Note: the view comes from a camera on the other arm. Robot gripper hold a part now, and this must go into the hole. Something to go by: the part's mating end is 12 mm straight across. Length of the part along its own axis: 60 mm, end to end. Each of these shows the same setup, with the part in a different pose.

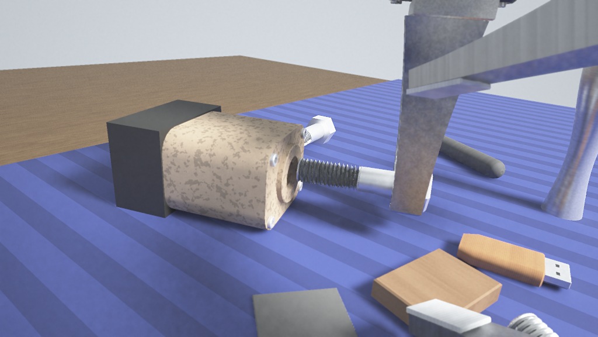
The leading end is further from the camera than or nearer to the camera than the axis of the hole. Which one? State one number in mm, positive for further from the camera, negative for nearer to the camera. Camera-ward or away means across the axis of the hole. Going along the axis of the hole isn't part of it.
4
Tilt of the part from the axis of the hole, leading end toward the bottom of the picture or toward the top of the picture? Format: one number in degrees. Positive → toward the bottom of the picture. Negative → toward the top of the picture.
2
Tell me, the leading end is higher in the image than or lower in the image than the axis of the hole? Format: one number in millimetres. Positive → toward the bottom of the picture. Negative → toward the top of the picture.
-3
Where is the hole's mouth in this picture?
(292, 173)
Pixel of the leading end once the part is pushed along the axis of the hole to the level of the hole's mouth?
(295, 168)

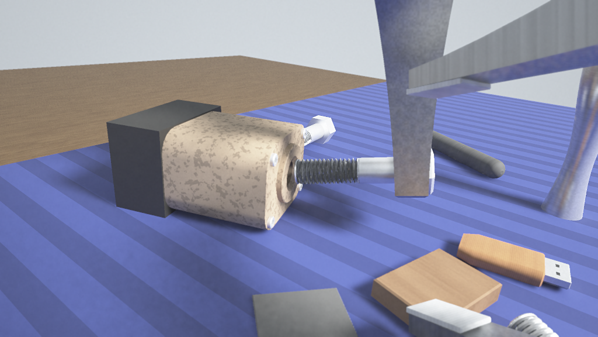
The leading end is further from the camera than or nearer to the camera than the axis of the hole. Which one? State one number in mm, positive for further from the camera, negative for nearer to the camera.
-2
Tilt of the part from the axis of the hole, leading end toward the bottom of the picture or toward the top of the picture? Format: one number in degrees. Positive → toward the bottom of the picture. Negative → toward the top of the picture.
11
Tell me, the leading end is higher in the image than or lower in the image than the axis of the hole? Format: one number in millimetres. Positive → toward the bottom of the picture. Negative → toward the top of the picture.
-1
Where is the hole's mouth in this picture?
(292, 173)
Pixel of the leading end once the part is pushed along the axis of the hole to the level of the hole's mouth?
(292, 170)

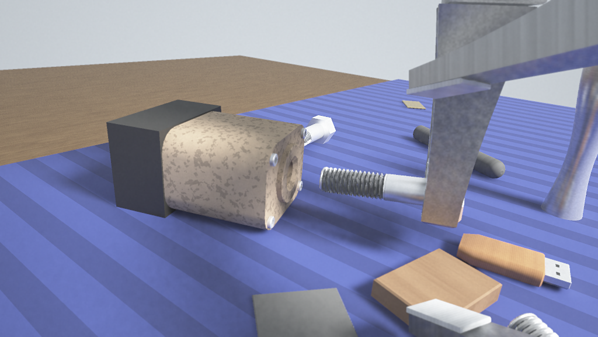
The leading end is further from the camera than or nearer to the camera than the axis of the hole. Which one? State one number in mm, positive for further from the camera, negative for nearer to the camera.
0
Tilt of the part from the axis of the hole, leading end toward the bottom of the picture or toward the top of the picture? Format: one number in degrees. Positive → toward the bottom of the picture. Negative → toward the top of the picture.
3
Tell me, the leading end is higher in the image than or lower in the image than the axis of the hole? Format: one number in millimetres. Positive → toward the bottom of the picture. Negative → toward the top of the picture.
0
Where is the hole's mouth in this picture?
(292, 173)
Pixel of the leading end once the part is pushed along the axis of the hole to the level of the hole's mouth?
(292, 173)

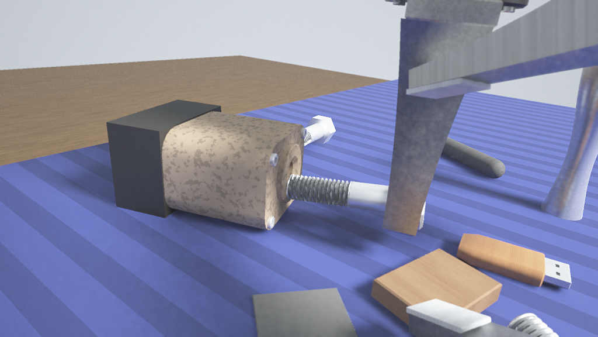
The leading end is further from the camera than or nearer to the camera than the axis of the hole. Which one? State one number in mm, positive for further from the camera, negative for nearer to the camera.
-2
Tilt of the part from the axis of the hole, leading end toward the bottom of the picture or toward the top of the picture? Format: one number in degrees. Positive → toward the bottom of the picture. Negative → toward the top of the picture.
3
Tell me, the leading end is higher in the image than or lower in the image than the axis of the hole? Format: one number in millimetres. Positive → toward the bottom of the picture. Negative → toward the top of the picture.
6
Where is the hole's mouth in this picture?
(292, 173)
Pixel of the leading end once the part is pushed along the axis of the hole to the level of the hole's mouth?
(288, 186)

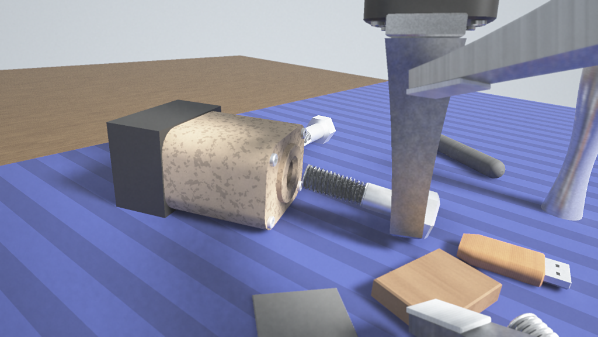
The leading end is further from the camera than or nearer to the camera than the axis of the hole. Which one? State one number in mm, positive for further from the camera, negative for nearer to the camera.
2
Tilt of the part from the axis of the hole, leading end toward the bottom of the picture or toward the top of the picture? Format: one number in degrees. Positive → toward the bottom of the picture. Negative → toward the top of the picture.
-7
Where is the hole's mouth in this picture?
(292, 173)
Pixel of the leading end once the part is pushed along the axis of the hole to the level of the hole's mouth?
(293, 173)
